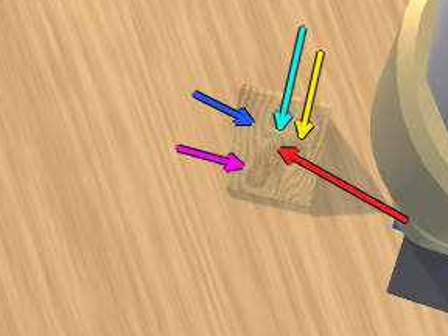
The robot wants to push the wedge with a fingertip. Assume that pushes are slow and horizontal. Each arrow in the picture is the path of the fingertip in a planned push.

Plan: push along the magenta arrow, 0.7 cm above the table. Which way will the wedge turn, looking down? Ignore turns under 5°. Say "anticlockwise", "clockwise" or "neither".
anticlockwise

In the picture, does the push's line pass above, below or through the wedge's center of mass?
Below it

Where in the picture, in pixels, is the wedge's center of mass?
(279, 136)

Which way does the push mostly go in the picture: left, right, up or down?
right
